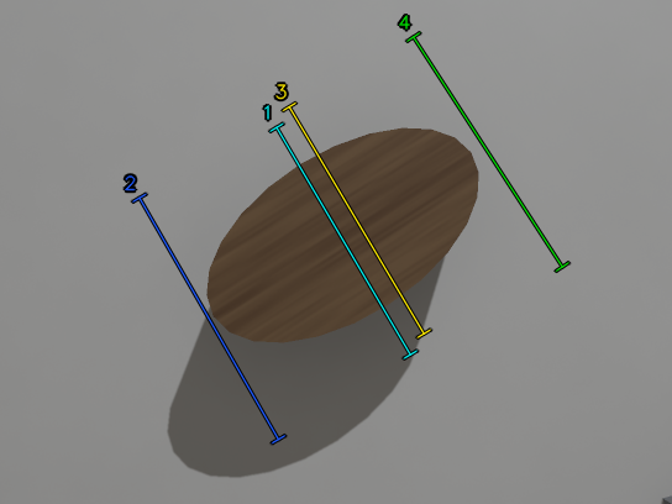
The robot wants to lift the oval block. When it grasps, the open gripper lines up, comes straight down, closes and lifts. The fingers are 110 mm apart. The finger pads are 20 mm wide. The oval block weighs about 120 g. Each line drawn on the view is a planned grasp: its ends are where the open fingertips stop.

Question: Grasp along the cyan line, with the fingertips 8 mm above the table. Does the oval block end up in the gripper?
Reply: Yes
